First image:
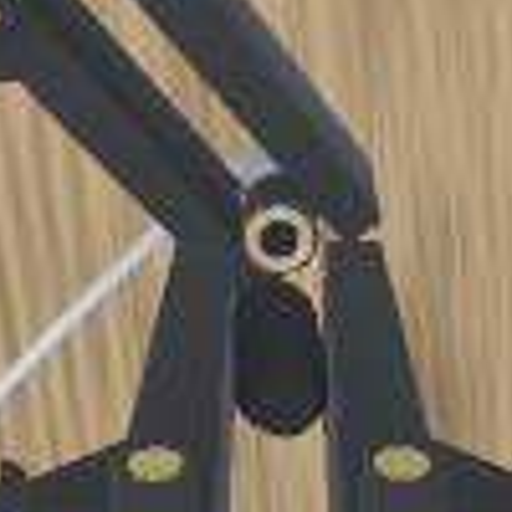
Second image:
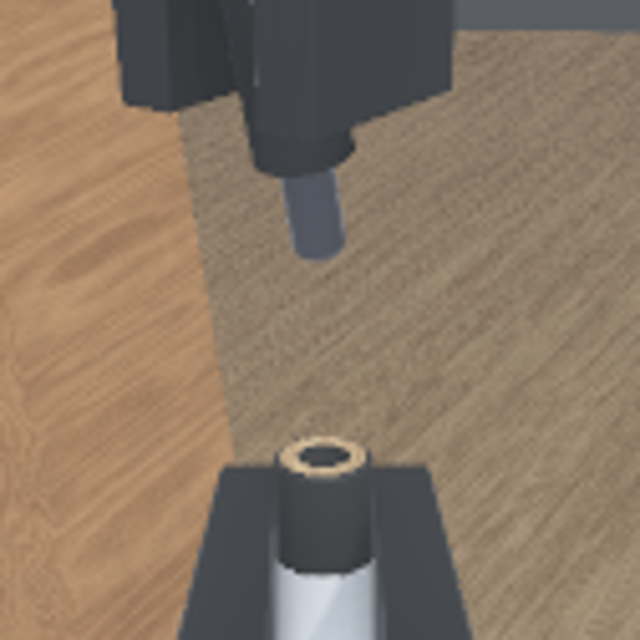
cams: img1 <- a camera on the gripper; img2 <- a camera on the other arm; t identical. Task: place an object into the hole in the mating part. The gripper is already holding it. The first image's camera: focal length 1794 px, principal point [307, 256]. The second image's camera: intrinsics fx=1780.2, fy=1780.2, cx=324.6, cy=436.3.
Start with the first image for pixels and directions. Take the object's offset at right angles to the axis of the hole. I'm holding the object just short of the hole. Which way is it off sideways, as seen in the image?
Left.

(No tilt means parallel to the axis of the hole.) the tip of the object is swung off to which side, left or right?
left

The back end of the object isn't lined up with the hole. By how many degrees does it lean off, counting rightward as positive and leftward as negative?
+2°

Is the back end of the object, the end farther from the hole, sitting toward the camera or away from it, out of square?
Toward the camera

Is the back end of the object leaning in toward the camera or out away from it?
toward

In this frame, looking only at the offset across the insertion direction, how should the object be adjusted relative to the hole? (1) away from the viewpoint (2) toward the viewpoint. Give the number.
1

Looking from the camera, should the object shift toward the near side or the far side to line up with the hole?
Far side
